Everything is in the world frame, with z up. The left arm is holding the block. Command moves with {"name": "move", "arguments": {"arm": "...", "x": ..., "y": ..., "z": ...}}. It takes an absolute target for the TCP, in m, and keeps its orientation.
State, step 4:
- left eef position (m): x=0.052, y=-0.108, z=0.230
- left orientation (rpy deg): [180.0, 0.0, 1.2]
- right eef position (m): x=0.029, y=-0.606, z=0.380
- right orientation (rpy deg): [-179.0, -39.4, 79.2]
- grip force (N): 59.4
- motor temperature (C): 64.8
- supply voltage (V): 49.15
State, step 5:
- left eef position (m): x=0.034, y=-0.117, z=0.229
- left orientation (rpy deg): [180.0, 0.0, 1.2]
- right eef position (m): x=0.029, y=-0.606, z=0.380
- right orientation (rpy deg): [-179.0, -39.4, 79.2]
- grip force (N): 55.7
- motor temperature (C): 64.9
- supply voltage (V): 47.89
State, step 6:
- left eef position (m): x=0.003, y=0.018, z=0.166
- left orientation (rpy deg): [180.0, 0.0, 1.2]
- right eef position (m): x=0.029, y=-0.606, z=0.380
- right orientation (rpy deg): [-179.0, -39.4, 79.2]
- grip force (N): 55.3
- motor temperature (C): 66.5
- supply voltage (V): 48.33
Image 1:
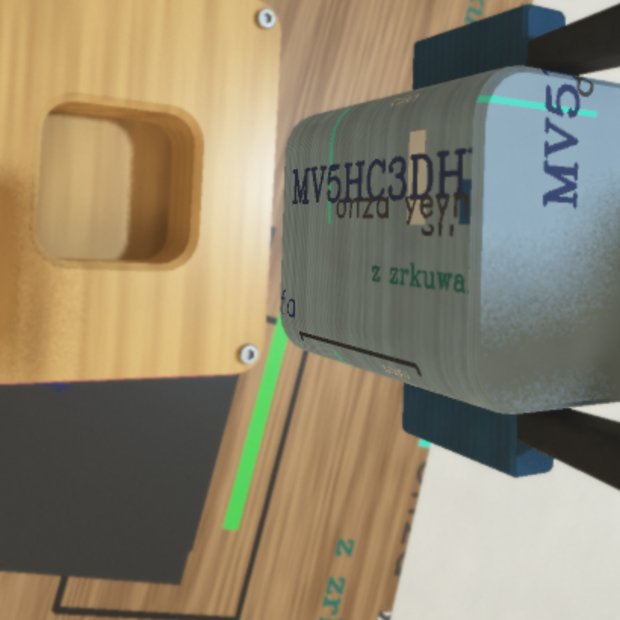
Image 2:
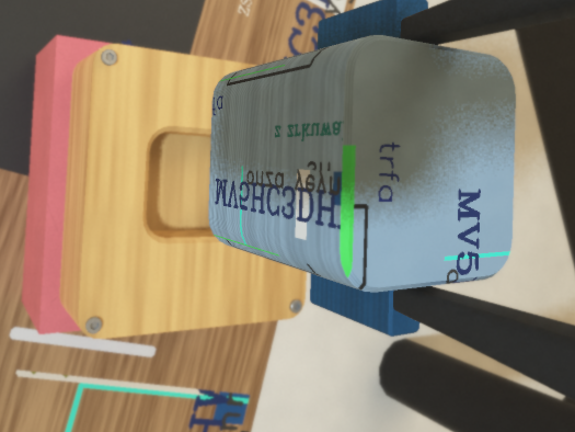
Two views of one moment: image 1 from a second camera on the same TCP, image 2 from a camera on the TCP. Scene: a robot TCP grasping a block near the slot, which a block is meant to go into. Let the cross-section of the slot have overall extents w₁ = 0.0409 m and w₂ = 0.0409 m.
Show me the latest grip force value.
55.3 N
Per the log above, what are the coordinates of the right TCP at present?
x=0.029, y=-0.606, z=0.380
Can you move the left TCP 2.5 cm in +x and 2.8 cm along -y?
{"name": "move", "arguments": {"arm": "left", "x": 0.028, "y": -0.010, "z": 0.166}}
